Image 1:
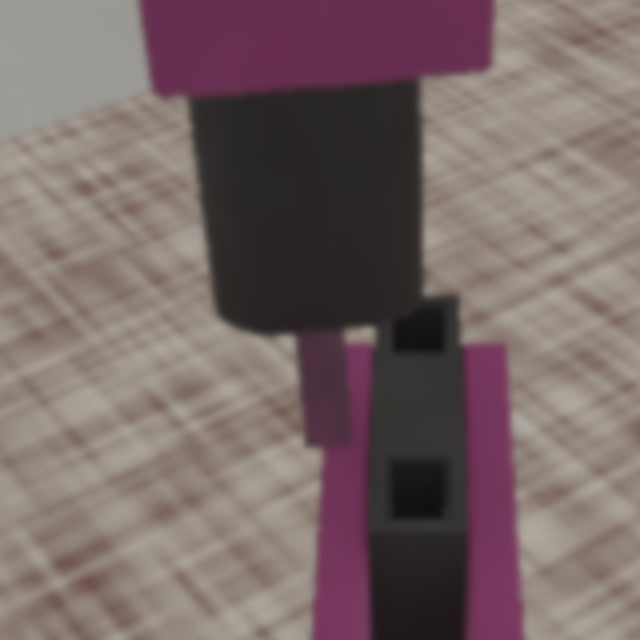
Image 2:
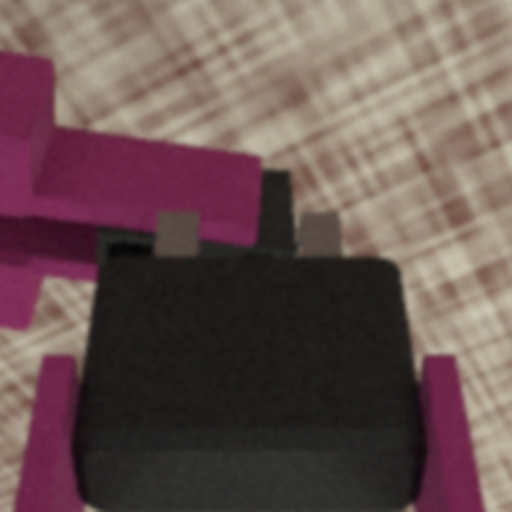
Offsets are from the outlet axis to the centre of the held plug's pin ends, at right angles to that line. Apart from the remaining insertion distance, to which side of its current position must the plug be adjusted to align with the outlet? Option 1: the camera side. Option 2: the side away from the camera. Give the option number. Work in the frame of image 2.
2
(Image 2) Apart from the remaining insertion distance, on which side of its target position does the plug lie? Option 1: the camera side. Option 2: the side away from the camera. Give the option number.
1
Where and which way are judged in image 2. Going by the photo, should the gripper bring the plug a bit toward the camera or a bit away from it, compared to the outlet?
A bit away from the camera, 8.3 mm.
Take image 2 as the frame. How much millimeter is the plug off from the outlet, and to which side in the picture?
8.6 mm to the right
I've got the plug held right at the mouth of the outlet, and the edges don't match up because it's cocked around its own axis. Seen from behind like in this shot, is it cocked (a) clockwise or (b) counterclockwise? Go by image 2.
b
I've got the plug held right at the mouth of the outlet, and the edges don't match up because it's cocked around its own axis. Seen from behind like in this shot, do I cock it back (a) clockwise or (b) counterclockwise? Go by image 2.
a
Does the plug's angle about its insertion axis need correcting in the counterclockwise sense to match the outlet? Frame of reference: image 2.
No.
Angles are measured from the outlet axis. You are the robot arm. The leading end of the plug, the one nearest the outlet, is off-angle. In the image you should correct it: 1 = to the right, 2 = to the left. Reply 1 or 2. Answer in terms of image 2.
2
